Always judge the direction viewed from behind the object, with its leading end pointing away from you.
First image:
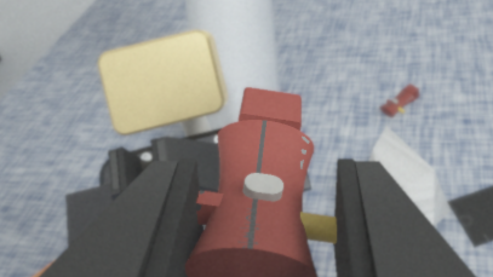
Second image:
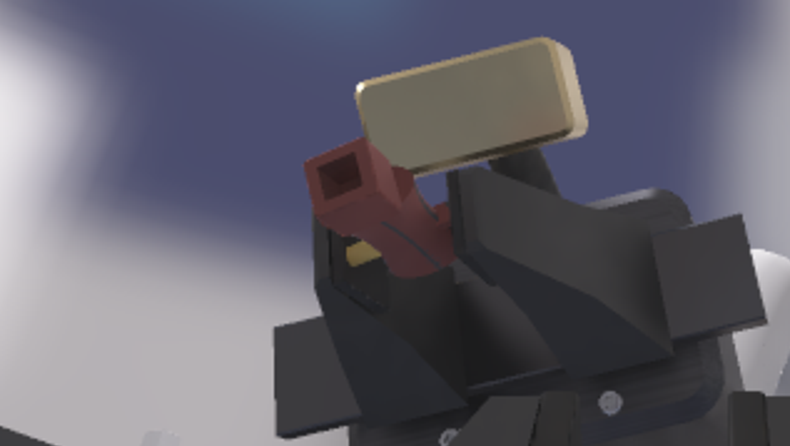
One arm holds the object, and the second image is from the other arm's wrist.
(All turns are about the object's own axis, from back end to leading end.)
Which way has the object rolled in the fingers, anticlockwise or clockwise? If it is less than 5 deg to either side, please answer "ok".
clockwise

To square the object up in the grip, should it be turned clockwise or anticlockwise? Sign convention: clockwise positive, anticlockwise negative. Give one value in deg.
-9.8

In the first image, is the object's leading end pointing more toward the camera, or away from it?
away
